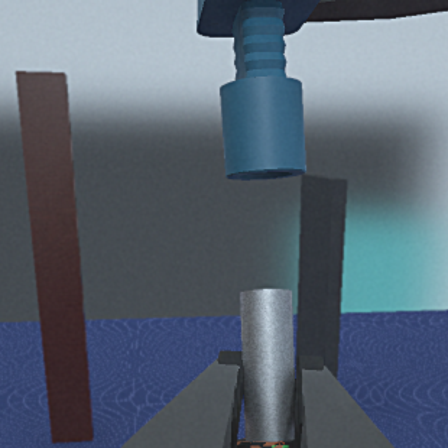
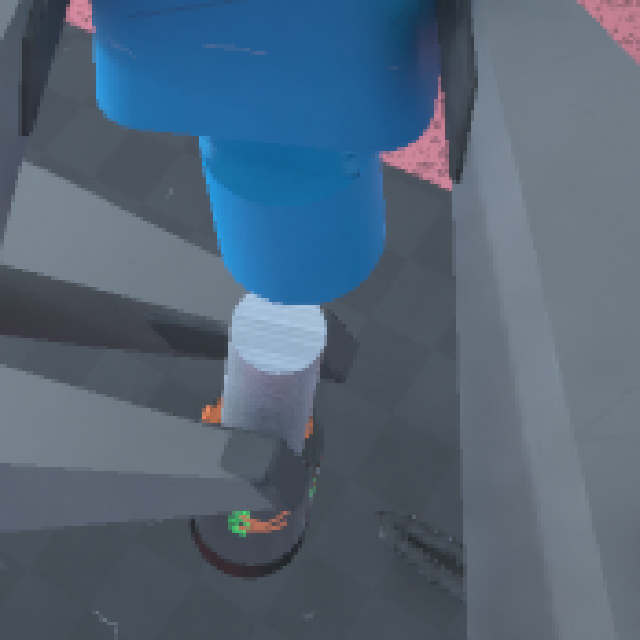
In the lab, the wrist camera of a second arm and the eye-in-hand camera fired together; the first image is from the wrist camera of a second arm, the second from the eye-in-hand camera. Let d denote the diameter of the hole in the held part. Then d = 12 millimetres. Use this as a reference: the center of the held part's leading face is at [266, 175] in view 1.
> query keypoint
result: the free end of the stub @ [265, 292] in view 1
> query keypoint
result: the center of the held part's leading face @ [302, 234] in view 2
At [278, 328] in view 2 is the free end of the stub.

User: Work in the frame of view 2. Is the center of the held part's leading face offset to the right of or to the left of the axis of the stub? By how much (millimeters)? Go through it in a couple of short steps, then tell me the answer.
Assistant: Leading end at [302, 234], stub at [278, 328]
Gap along the axis ≈ 25.9 mm
Pushed straight on, it lands at [284, 339]
Its miss has a component of 7.4 px right
Scale that way ≈ 8.45 px/mm
Offset = 7.4 / 8.45 = 0.9 mm
So: right, 0.9 mm
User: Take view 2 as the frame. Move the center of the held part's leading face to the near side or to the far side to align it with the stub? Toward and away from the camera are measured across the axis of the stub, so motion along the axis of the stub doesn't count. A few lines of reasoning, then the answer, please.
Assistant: View 2: leading end at [302, 234], stub at [278, 328]
View 1: leading end at [266, 175], stub at [265, 292]
Let g be the gap along the axis, d the offset away from view 2's camera, and s the offset to the right in view 2
s ≈ 0.9 mm
In view 2 it looks 10.2 mm out along the axis: 0.43 g + 0.9 d = 10.2
In view 1 it looks 25.6 mm out along the axis: 0.99 g + 0.02 d - 0.12 s = 25.6
Solving: g = 26.0 mm, d = -1.1 mm
So: far side
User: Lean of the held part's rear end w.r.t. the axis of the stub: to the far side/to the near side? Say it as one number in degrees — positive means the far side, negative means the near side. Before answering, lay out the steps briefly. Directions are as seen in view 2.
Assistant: If it were straight, the held part would be seen about 29° from end-on
It's seen about 33° from end-on
Its rear end leans 33 - 29 = 4° to the far side, so its leading end points to the near side
So: 4
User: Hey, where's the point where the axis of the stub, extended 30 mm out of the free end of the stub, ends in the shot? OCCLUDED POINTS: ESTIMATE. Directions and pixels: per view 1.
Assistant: [260, 155]
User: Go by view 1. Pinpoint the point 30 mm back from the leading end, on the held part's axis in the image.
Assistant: [257, 28]
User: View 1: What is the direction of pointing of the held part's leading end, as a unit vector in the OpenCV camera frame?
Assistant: [0.06, 0.98, 0.19]
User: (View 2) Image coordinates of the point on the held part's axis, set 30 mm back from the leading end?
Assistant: [278, 58]
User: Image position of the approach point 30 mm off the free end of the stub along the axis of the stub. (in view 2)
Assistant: [298, 204]
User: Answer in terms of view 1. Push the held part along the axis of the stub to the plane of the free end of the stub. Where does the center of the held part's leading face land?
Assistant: [270, 292]
